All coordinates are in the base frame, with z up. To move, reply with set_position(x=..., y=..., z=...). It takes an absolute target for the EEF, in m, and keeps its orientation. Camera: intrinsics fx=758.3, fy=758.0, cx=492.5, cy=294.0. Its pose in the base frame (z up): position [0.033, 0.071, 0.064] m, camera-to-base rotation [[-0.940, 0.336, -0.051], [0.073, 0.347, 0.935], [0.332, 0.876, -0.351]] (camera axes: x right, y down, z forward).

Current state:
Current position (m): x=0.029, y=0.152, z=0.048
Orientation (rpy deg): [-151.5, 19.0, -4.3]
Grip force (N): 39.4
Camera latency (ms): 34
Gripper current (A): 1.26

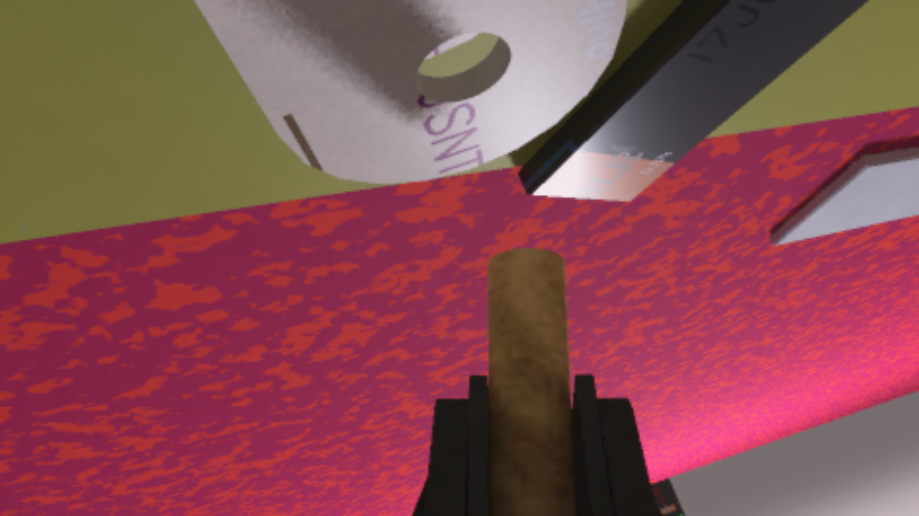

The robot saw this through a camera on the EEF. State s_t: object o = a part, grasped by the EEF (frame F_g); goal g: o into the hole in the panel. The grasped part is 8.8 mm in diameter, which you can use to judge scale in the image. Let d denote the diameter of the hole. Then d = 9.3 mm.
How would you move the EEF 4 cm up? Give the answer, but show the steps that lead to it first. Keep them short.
Now at x=0.029, y=0.152, z=0.048
Move by x=0.000, y=0.000, z=0.040
x: 0.029 + 0.000 = 0.029
y: 0.152 + 0.000 = 0.152
z: 0.048 + 0.040 = 0.088
=> set_position(x=0.029, y=0.152, z=0.088)

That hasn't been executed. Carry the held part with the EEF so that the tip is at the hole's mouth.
set_position(x=0.030, y=0.131, z=0.036)
